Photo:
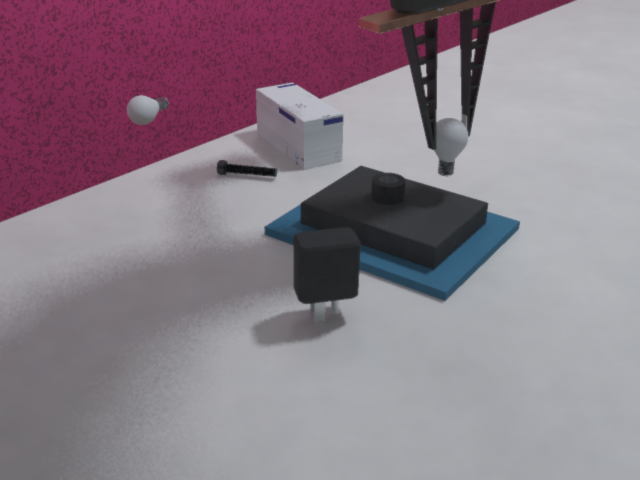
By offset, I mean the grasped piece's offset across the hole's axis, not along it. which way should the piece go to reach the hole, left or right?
left
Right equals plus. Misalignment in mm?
40.3 mm
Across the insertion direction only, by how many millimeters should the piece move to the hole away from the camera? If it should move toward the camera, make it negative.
-13.1 mm
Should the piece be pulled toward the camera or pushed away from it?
pulled
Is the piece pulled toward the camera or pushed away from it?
pushed
